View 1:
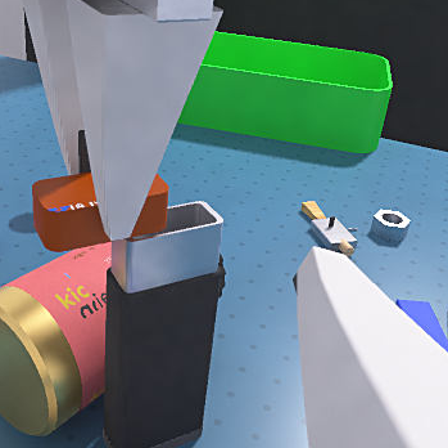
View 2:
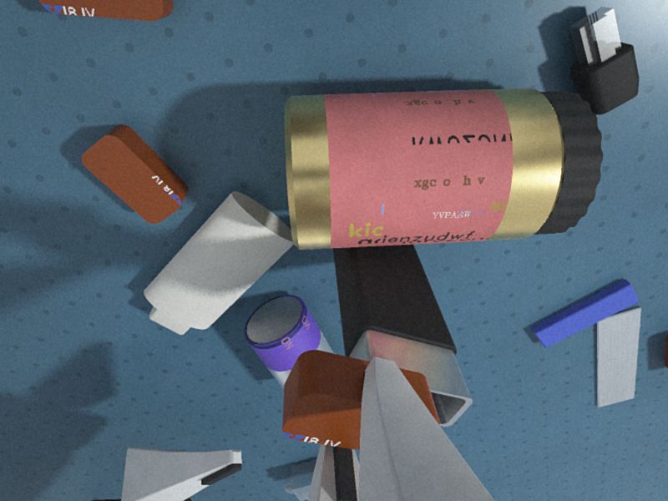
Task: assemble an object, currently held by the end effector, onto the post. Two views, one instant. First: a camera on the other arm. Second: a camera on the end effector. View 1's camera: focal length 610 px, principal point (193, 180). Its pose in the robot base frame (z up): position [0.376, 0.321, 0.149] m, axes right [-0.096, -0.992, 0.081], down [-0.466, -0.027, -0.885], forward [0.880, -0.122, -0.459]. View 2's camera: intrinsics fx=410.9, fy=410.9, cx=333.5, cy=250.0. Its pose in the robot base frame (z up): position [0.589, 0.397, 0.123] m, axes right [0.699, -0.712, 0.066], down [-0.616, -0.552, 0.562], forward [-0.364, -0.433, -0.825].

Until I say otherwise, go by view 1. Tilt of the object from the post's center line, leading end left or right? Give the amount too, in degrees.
0°
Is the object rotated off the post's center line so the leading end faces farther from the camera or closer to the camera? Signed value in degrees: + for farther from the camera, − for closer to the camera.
0
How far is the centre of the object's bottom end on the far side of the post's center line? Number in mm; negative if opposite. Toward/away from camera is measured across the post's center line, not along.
-5
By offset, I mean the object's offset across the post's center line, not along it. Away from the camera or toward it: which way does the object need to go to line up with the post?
away
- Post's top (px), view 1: (168, 220)
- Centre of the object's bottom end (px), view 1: (101, 225)
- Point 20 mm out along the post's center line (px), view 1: (172, 161)
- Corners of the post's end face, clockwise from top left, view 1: (109, 218), (203, 200), (226, 222), (128, 243)
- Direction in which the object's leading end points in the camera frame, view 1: [-0.09, 0.88, 0.46]
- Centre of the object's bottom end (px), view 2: (356, 383)
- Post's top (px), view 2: (414, 404)
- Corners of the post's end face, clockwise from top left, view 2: (374, 377), (475, 399), (449, 427), (353, 409)
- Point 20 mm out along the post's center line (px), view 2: (433, 474)
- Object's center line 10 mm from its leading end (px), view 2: (360, 416)
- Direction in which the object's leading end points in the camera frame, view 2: [-0.07, -0.57, 0.82]
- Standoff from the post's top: 0 mm
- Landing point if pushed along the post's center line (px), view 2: (356, 382)
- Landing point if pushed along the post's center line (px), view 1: (101, 226)
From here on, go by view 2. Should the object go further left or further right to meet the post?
right
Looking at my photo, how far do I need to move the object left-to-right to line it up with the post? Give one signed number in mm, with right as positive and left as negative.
+15 mm
